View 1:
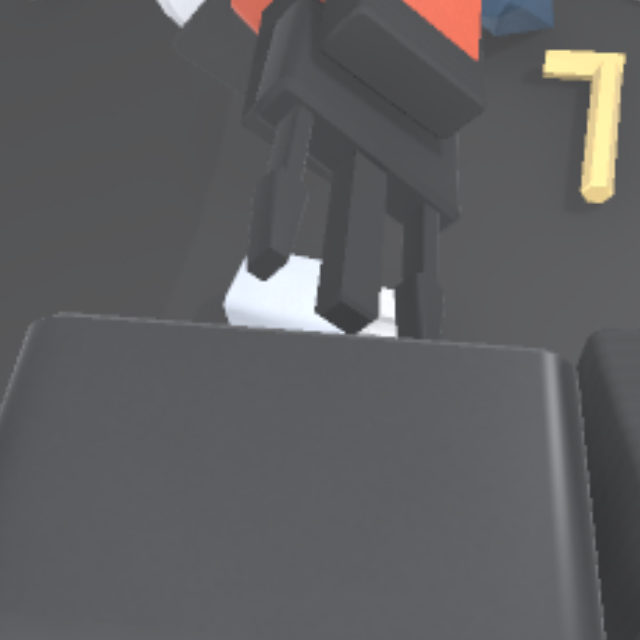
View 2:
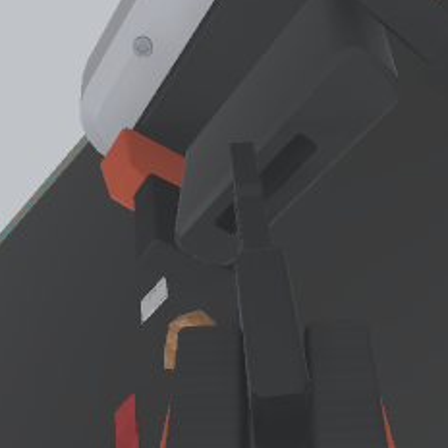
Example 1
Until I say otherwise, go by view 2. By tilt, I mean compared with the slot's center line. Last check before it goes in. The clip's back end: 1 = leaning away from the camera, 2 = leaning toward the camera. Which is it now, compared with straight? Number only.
1

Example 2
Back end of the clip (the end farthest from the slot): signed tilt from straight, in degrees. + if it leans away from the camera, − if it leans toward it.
5°

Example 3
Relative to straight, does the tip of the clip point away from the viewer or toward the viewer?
toward

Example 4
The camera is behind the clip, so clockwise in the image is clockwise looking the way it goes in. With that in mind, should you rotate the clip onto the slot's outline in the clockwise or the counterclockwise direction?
Rotate it in the clockwise direction.

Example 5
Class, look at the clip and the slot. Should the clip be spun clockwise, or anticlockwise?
clockwise

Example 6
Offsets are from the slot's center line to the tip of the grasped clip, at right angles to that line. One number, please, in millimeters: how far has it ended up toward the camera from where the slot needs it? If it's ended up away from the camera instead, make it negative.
+1.0 mm

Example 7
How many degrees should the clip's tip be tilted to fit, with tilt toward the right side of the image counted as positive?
7°

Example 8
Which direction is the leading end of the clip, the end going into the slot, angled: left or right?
left

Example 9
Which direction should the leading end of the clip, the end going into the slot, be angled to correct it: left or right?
right

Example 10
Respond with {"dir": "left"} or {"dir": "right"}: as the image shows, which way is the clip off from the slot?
{"dir": "left"}

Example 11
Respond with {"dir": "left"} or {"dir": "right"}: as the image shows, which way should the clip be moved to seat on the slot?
{"dir": "right"}
